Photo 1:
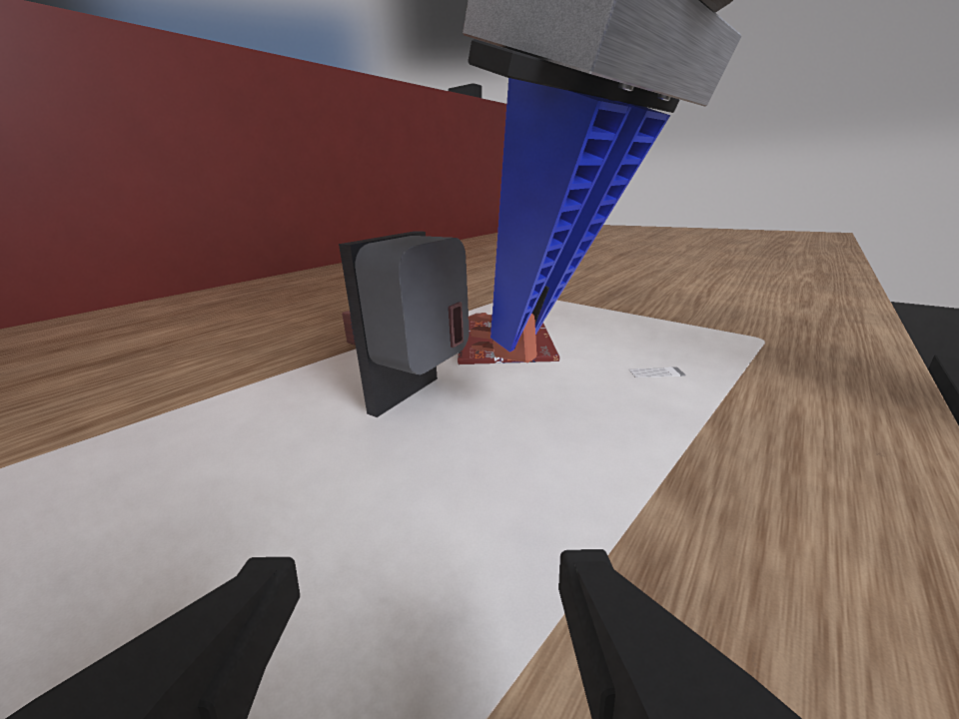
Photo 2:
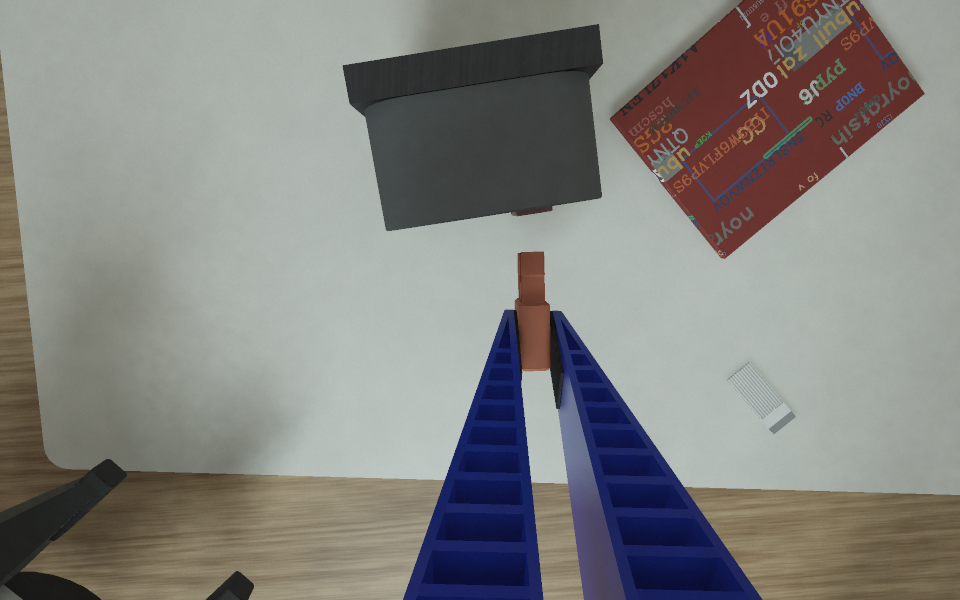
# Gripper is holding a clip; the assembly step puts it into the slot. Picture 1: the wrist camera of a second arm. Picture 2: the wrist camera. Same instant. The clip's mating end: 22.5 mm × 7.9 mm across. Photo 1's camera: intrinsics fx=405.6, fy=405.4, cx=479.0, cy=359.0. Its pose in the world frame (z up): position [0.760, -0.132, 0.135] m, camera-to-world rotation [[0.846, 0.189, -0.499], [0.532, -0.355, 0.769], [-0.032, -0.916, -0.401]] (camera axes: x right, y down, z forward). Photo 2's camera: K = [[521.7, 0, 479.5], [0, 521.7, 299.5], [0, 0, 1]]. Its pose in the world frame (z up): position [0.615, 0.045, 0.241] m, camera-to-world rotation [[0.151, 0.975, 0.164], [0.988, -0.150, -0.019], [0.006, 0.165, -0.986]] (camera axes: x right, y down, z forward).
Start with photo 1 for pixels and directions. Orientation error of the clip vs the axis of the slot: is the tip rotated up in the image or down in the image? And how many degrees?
2° down
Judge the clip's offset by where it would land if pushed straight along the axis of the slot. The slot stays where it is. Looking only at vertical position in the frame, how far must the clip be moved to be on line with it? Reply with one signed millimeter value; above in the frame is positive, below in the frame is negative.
+2 mm
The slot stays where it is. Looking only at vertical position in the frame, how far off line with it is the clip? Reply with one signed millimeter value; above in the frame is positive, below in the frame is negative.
-2 mm
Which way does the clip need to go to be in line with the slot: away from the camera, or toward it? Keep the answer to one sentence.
It needs to go away from the camera.
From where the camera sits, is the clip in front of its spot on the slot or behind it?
in front
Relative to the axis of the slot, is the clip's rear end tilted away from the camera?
no
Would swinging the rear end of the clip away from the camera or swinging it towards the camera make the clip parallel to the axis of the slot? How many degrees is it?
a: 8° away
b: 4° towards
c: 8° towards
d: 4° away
a
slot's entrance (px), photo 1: (457,325)
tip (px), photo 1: (474,330)
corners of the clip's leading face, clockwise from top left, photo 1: (467,316), (476,312), (480,344), (471,348)
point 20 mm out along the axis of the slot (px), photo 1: (484,330)
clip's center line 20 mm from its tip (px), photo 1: (500,334)
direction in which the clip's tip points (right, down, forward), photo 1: [-0.77, -0.15, 0.62]
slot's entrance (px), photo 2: (530,213)
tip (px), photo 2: (530,252)
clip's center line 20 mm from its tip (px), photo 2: (531,307)
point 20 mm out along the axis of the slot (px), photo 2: (538,269)
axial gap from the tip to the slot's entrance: 14 mm
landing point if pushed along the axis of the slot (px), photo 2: (524,214)
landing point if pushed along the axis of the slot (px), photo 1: (455,327)
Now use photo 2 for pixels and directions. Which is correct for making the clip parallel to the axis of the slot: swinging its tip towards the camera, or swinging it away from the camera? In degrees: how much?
6° towards
